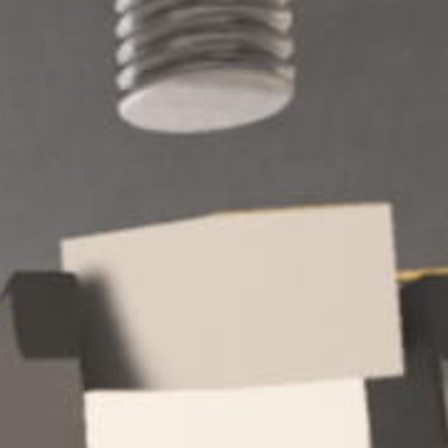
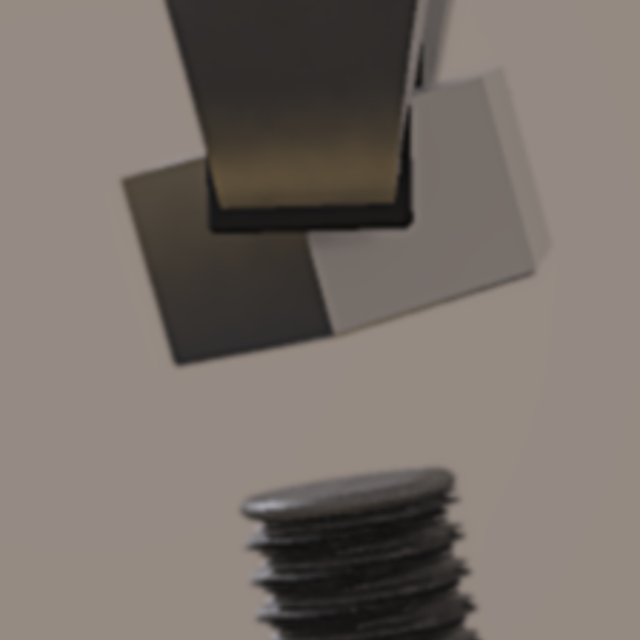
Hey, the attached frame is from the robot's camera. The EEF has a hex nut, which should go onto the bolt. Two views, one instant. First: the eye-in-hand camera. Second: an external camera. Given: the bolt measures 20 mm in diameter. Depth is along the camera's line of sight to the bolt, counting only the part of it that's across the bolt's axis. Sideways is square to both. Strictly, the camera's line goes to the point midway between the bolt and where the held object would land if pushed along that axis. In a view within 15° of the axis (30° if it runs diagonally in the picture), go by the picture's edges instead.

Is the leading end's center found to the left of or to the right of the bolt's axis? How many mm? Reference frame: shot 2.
right, 4 mm

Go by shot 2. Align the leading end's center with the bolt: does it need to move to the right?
no

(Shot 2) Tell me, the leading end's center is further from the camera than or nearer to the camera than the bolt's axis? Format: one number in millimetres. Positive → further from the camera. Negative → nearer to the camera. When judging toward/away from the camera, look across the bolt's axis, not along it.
0

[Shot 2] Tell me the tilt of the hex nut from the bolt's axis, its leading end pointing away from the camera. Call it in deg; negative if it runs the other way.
4

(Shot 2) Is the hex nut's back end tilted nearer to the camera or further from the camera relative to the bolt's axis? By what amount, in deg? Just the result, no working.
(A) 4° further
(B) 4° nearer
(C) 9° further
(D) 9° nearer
B

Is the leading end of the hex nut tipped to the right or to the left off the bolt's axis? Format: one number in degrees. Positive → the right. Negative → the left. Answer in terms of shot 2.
7

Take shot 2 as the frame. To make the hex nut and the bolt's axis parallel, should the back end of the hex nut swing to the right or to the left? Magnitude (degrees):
right, 7°
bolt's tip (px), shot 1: (204, 107)
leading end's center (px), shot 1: (221, 226)
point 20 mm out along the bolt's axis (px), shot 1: (210, 276)
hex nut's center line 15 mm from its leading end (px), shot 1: (231, 360)
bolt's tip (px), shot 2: (345, 484)
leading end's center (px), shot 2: (367, 307)
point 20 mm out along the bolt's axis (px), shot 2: (310, 260)
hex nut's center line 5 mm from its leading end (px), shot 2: (352, 252)
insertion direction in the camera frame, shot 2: [0.15, 0.99, -0.01]
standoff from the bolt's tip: 15 mm
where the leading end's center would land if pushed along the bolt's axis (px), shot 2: (394, 477)
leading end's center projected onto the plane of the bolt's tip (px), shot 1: (216, 94)
